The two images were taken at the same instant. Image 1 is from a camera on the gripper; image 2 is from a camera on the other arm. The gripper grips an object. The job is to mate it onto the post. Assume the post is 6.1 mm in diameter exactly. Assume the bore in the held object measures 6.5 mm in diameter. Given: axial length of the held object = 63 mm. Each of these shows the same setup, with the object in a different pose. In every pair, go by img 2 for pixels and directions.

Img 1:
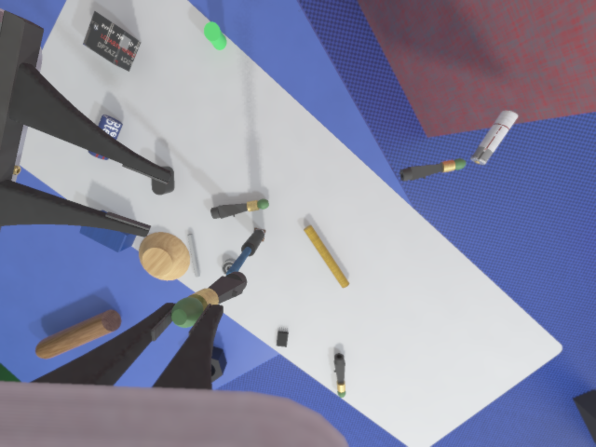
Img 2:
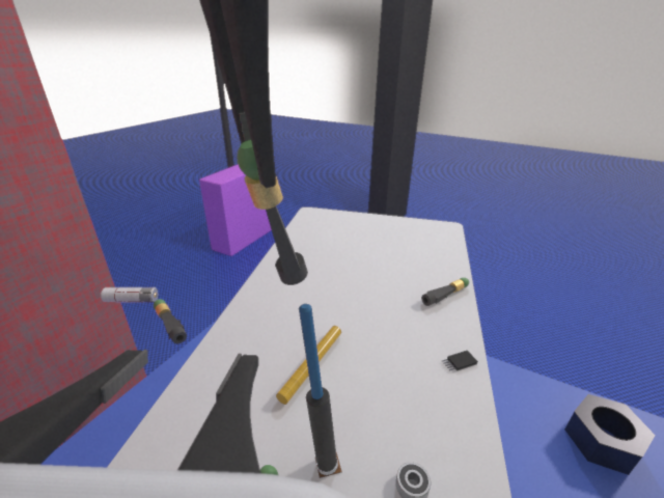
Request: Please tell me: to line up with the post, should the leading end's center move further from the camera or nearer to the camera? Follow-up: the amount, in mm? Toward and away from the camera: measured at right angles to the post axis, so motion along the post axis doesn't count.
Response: 6.8 mm nearer

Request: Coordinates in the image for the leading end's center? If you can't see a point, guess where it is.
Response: [294, 275]

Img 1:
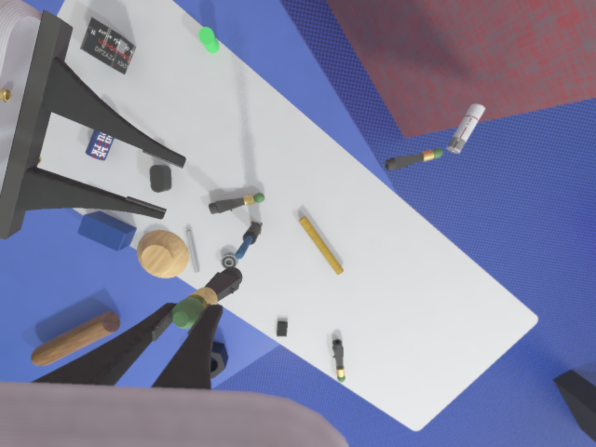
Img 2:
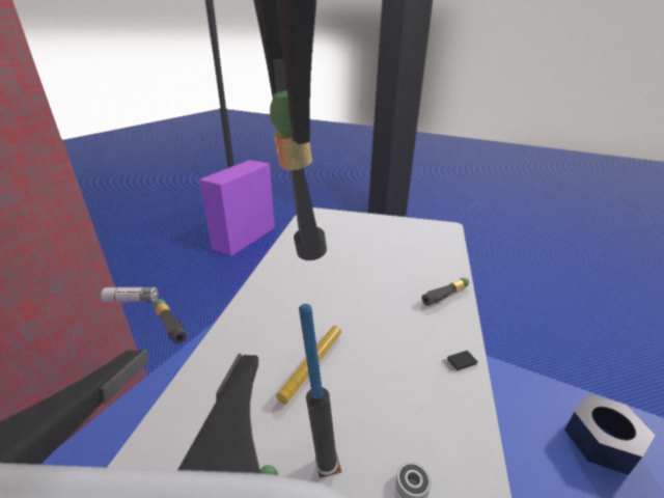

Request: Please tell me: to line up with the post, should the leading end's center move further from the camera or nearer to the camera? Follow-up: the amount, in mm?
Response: 1.8 mm nearer

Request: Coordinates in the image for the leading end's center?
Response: [311, 251]
